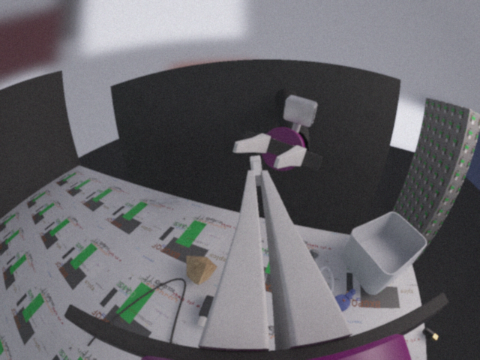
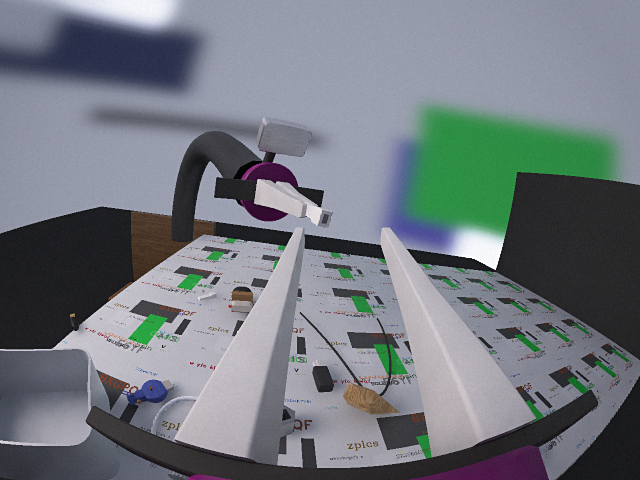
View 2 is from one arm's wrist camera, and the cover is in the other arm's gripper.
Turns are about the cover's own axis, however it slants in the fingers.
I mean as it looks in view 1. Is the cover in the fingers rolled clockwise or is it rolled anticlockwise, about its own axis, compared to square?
Anticlockwise

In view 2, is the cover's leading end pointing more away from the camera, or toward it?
Toward

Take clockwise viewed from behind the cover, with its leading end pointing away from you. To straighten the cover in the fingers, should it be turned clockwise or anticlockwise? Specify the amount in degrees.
Clockwise, 7°
